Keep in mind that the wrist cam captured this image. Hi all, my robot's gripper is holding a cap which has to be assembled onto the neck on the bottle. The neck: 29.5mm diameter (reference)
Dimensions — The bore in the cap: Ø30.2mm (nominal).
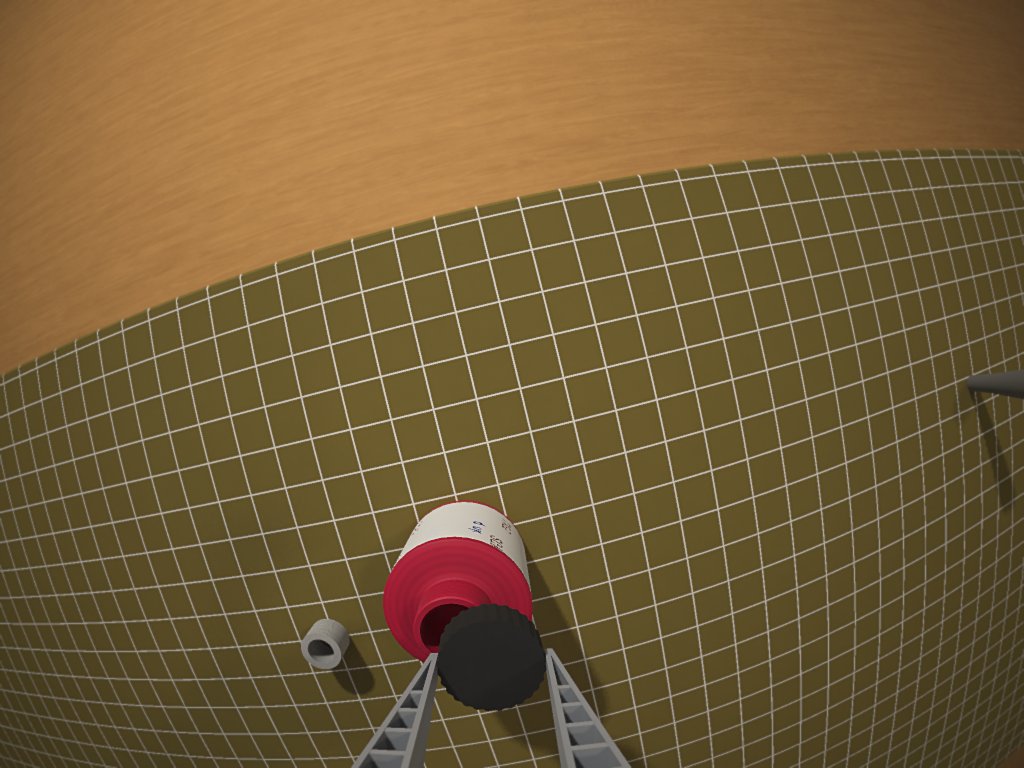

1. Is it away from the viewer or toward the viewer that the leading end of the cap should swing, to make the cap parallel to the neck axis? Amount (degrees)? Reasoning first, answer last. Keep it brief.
Leading end at (490, 648)
10 mm back along its center line: (491, 662)
If it were straight, that would be at (490, 663)
The difference has a component of 1.0 px toward the viewer
At about 2.44 px/mm, that's 1.0 / 2.44 = 0.4 mm
Its tail end leans asin(0.4 / 10) = 2° that way, so its leading end points away from the viewer
Answer: toward, 2°

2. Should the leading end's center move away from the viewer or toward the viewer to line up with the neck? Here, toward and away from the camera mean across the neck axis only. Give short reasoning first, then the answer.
Leading end at (490, 648), neck at (452, 632)
Gap along the axis ≈ 6.4 mm
Pushed straight on, it lands at (490, 640)
Its miss has a component of 3.8 px away from the viewer
Scale that way ≈ 2.33 px/mm
Offset = 3.8 / 2.33 = 1.6 mm
Answer: toward

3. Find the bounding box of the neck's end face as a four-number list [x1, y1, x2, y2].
[414, 598, 491, 664]

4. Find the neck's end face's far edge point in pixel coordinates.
(450, 664)

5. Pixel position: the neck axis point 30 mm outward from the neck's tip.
(445, 675)

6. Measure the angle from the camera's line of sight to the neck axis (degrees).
28°

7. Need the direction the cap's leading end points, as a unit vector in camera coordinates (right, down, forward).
[-0.07, 0.02, 1.00]

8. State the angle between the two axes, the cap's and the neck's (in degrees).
3°
